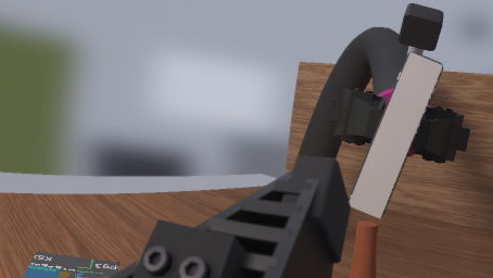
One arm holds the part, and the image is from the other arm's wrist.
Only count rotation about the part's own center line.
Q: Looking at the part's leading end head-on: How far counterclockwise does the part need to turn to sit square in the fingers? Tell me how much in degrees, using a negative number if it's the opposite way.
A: 10
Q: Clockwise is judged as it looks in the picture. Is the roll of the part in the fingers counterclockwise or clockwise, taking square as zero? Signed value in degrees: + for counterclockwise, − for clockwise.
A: -10
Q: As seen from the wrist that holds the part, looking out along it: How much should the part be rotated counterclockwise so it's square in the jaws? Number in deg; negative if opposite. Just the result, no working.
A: -10
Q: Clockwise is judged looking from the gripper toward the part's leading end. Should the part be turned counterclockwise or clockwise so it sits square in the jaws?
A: clockwise
